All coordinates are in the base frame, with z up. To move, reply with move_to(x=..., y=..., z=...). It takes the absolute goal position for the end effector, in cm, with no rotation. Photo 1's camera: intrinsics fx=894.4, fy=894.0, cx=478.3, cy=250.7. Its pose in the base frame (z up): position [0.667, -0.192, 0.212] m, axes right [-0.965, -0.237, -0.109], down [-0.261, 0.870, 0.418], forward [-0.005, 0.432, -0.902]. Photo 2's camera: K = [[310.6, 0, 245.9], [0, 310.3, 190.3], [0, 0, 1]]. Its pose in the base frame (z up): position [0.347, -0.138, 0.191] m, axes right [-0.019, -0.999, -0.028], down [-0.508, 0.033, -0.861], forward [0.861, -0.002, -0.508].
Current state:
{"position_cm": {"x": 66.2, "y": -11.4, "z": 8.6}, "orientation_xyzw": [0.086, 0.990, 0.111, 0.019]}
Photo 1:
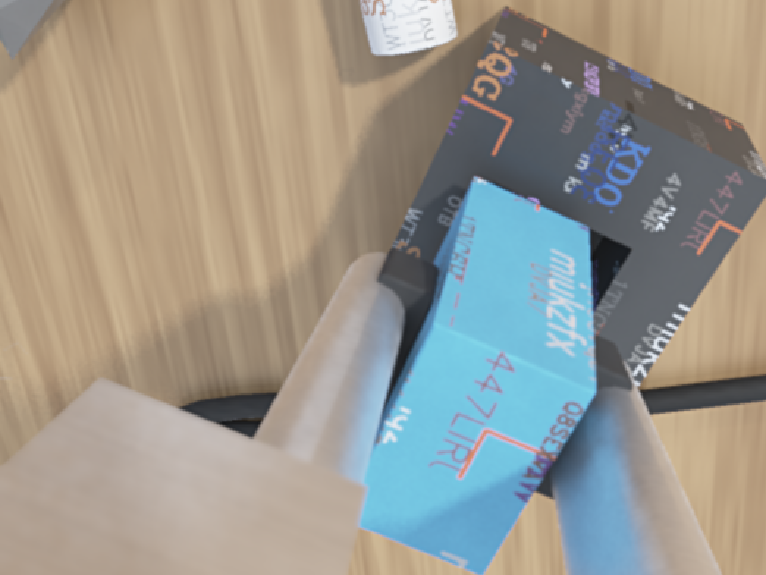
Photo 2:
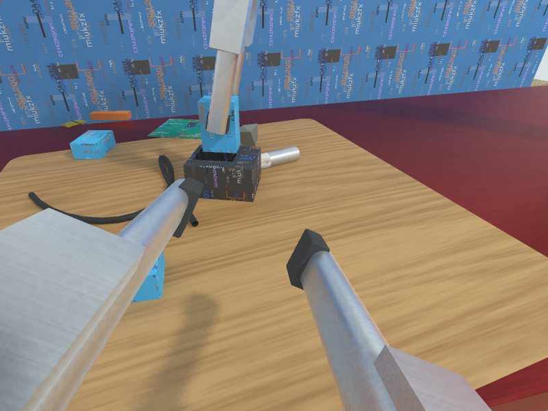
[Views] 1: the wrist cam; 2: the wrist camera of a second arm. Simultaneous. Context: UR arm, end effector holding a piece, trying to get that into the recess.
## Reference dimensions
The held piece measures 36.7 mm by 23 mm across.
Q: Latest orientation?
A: [0.086, 0.990, 0.111, 0.019]
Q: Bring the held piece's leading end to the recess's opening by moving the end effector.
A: move_to(x=65.6, y=-10.8, z=8.1)
